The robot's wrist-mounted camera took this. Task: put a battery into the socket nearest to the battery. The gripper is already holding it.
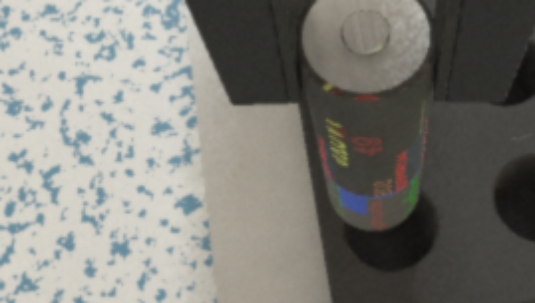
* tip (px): (374, 187)
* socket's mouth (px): (390, 224)
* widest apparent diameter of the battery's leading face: 91 px
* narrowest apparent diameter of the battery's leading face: 86 px
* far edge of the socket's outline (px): (391, 181)
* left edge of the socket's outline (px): (344, 223)
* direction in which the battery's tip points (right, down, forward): [0.03, 0.35, 0.94]
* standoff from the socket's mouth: 2.29 cm
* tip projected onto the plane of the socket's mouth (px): (374, 219)
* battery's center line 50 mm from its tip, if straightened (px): (373, 80)
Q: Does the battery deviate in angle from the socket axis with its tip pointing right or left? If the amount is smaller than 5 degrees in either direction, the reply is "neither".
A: neither
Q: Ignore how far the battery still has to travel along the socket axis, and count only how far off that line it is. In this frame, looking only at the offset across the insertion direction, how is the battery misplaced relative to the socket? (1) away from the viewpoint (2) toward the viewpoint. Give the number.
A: 1
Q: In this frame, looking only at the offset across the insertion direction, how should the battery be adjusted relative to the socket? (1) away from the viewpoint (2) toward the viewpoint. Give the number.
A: 2
